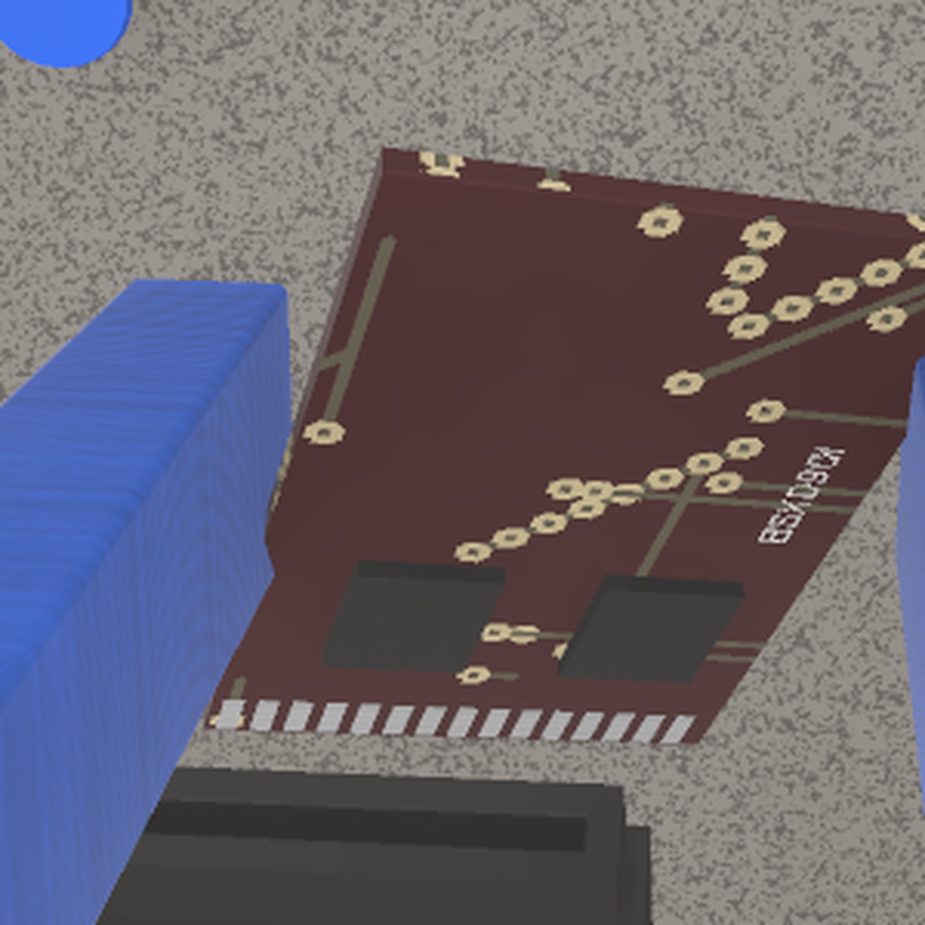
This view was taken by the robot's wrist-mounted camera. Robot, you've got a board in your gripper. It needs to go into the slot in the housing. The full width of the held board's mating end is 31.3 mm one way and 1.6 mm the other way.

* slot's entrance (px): x=335, y=821
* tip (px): x=459, y=727
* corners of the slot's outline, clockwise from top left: x=92, y=795, x=585, y=815, x=582, y=848, x=82, y=827
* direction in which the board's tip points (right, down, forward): [-0.32, 0.68, 0.66]
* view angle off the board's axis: 30 degrees
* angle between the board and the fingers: 63 degrees
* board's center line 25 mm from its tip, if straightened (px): x=423, y=471
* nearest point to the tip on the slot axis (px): x=320, y=758
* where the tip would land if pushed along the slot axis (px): x=468, y=791

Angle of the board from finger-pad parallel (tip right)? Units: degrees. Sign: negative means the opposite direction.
-18

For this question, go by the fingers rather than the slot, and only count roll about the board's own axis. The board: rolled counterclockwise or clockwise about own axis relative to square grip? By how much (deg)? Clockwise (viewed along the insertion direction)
10 degrees counterclockwise

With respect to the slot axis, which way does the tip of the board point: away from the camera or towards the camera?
away

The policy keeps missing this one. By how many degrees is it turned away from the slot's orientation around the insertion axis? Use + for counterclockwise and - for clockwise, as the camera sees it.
11°

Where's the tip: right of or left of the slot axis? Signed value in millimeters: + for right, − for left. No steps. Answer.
+9

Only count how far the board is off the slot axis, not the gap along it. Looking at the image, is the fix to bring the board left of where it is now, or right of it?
The fix is to bring it left.

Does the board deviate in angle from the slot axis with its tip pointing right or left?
left

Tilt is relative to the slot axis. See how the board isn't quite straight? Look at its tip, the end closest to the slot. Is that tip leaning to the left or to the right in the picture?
Left
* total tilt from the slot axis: 19 degrees
